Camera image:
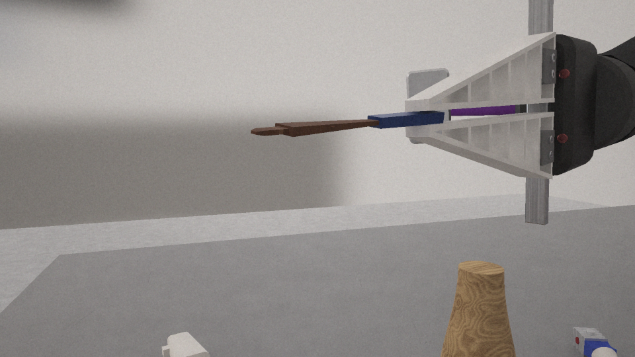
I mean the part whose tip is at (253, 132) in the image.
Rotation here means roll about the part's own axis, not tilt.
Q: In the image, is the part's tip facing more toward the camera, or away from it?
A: Toward
